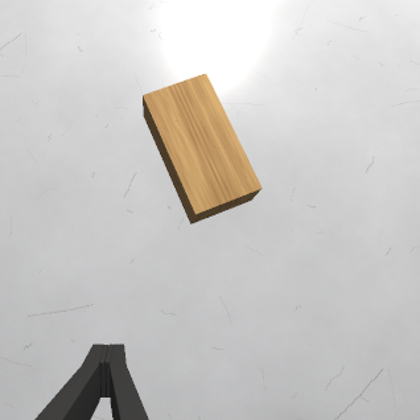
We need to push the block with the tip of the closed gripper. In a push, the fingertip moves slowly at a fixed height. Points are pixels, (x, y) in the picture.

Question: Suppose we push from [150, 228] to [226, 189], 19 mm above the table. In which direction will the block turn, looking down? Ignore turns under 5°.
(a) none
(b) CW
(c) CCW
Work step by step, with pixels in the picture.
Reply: In the picture, it goes mostly right.
The center of mass is at [198, 149]. Projected to the push's height, it's at [199, 144].
The push's line passes below the center of mass.
Pushing right, below the center of mass, turns it counterclockwise.
Answer: c
